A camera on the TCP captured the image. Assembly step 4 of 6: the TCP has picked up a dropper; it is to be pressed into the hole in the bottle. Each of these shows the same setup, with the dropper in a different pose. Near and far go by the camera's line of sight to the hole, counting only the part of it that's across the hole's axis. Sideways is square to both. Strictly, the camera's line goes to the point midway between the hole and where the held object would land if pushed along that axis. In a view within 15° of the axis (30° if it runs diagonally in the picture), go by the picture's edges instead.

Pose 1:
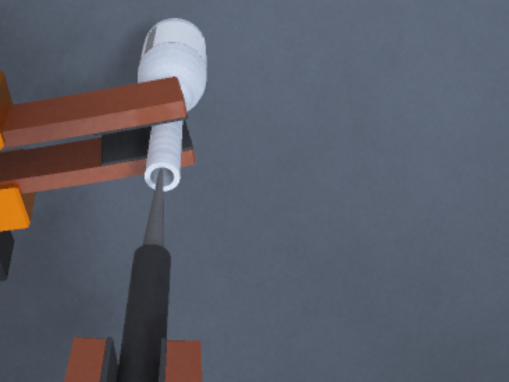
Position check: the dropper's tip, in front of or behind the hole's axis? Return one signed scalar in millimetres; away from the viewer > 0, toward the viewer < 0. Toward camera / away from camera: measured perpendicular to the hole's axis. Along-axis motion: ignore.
-2.9
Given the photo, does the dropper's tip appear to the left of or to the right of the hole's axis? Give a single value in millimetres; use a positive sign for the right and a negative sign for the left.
-0.5
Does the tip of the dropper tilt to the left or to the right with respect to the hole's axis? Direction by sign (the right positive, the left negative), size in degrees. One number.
0
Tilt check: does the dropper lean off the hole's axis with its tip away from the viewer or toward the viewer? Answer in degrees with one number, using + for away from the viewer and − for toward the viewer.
0
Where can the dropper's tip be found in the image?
(161, 168)

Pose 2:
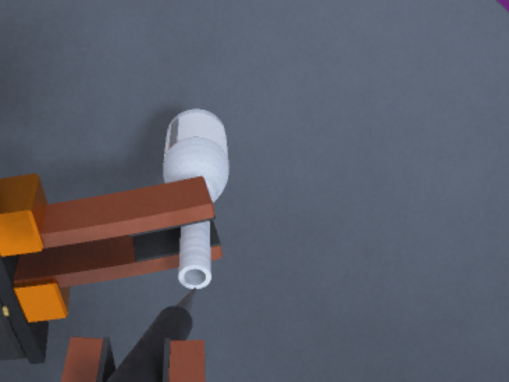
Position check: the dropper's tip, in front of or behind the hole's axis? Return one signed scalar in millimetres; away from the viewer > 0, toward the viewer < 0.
-0.5
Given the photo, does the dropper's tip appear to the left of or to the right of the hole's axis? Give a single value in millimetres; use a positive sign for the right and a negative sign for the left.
+0.1
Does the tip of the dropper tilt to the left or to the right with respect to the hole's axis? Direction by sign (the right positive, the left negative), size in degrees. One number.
+7
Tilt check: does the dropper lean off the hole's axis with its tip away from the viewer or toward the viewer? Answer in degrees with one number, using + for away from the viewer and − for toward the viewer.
+29
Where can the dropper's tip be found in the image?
(195, 289)

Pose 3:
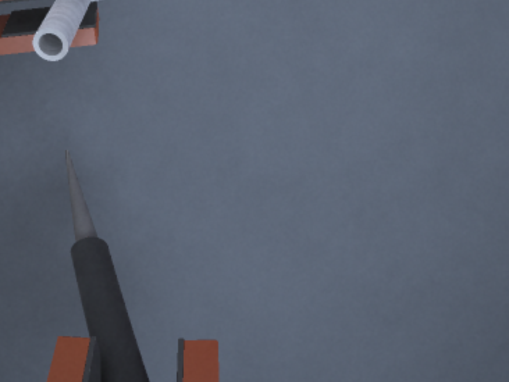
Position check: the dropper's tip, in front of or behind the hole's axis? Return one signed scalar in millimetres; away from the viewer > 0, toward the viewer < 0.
+20.4
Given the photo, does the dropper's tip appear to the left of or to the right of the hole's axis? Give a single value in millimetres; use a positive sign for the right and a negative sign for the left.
+14.0
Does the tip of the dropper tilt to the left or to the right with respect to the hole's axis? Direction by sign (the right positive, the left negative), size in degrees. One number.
-17
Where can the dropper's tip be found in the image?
(66, 151)

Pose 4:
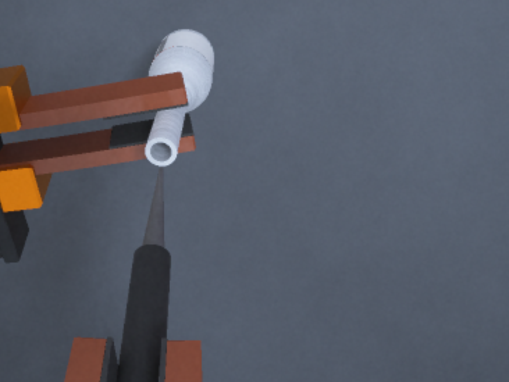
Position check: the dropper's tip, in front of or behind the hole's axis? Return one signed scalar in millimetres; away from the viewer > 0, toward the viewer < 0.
-3.8
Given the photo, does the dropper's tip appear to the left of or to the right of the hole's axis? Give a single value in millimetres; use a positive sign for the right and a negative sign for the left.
+1.2
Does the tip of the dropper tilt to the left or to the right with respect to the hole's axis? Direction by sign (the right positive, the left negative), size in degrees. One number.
-4
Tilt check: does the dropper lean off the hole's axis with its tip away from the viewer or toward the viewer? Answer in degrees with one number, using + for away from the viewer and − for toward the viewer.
-4
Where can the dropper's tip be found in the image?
(161, 168)

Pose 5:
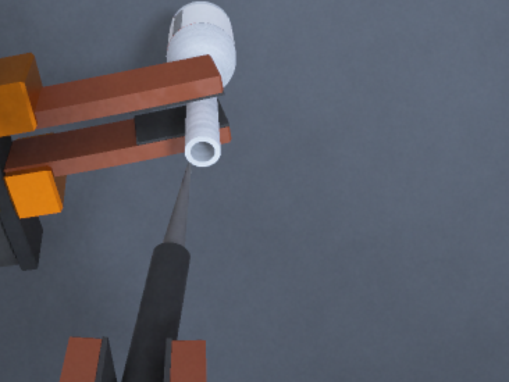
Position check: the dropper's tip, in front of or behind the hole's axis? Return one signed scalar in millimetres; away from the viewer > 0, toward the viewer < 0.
+2.4
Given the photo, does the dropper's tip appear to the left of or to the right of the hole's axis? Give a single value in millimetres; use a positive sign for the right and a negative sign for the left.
-3.3
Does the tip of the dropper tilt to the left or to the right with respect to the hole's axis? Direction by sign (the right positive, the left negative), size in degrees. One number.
+6
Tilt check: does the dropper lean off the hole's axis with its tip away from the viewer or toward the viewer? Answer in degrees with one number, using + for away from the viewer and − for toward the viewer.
-2
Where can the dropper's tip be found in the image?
(189, 163)

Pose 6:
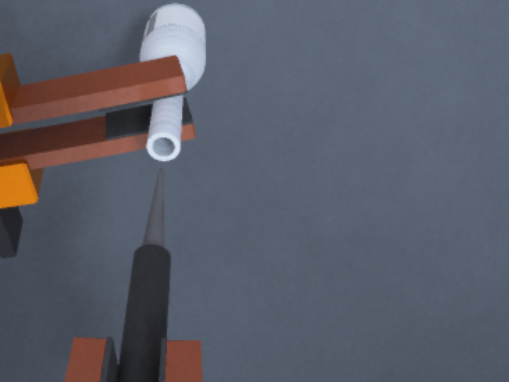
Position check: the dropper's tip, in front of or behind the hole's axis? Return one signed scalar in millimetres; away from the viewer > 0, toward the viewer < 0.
0.0
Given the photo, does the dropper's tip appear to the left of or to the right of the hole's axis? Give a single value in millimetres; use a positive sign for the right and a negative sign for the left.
0.0
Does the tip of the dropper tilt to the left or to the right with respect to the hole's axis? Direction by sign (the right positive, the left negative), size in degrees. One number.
0
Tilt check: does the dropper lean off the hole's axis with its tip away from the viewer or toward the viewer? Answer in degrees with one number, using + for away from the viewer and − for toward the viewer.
0
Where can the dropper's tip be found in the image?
(161, 168)
